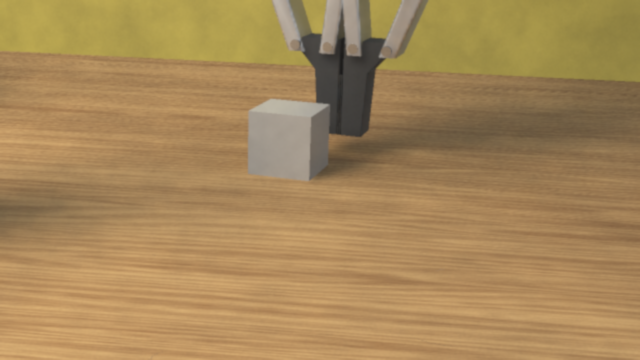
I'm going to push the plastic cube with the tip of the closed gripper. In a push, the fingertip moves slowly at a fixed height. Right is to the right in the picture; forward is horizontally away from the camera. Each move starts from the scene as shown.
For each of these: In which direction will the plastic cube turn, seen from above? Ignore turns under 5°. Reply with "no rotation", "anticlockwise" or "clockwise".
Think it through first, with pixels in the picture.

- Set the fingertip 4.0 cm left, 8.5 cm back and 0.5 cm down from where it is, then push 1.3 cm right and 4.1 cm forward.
Center of mass: (289, 138)
Path: (240, 194) to (279, 165)
Looking along the push, its line passes 0.1 cm left of the center of mass.
That leaves almost no lever to turn it.
Answer: no rotation

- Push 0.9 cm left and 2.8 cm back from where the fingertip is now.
Center of mass: (289, 138)
Path: (343, 131) to (324, 146)
Looking along the push, its line passes 1.3 cm left of the center of mass.
Pushing on the left turns it clockwise.
Answer: clockwise

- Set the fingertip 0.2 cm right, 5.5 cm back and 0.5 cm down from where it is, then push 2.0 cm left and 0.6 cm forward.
Center of mass: (289, 138)
Path: (351, 176) to (302, 170)
Looking along the push, its line passes 1.3 cm left of the center of mass.
Pushing on the left turns it clockwise.
Answer: clockwise

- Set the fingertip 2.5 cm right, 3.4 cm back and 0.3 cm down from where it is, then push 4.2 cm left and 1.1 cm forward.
Center of mass: (289, 138)
Path: (403, 160) to (307, 150)
Looking along the push, its line passes 1.2 cm right of the center of mass.
Pushing on the right turns it counterclockwise.
Answer: anticlockwise

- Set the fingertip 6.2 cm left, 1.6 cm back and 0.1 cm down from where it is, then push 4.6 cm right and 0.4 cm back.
Center of mass: (289, 138)
Path: (204, 138) to (306, 144)
Looking along the push, its line passes 1.4 cm left of the center of mass.
Pushing on the left turns it clockwise.
Answer: clockwise

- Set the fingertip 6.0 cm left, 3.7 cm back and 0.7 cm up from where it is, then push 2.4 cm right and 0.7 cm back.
Center of mass: (289, 138)
Path: (204, 131) to (261, 137)
Looking along the push, its line passes 1.3 cm right of the center of mass.
Pushing on the right turns it counterclockwise.
Answer: anticlockwise
